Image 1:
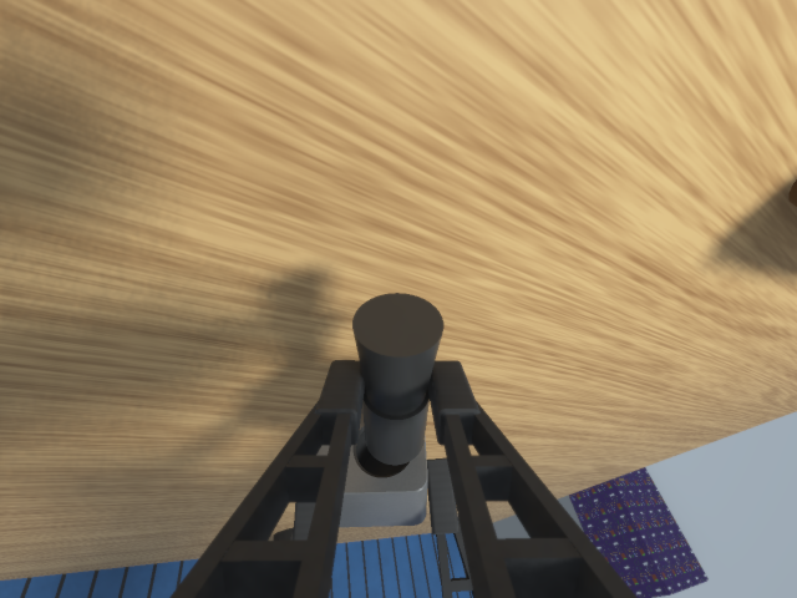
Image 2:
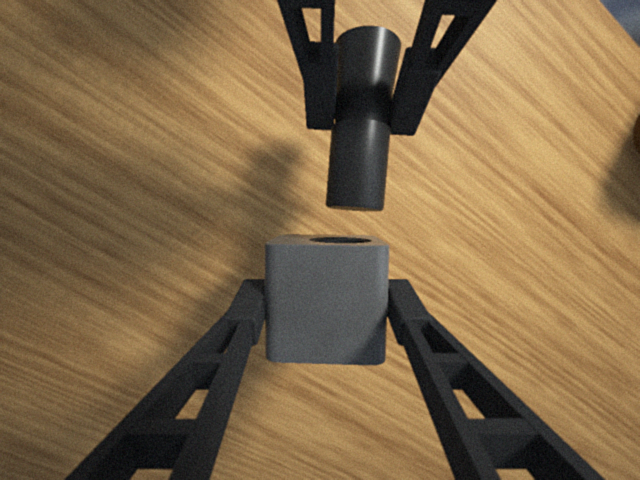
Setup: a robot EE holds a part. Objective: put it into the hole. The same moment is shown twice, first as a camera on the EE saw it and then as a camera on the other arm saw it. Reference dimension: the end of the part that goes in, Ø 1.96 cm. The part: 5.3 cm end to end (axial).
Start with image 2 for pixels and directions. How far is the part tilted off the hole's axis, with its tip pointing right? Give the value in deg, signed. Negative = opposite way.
-3.5
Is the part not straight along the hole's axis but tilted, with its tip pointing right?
No
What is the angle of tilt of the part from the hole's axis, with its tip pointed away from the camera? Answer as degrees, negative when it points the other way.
-3.8
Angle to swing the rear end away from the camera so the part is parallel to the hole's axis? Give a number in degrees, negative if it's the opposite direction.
-3.8
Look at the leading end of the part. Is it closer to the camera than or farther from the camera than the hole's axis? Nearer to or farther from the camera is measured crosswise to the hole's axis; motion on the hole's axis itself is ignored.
Closer
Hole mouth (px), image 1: (383, 446)
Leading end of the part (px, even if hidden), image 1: (394, 437)
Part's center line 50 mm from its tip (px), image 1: (397, 331)
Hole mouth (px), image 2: (340, 239)
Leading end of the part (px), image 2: (354, 209)
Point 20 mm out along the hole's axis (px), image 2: (341, 181)
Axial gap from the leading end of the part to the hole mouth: 10.7 mm
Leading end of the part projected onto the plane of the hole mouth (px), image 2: (353, 240)
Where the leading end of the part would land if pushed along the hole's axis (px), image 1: (396, 451)
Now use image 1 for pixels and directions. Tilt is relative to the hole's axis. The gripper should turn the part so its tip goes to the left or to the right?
So the tip goes to the right.
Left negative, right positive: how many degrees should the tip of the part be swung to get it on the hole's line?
4.1°
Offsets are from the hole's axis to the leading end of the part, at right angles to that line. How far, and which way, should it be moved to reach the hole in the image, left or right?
4.2 mm left
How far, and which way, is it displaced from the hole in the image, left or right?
4.2 mm right
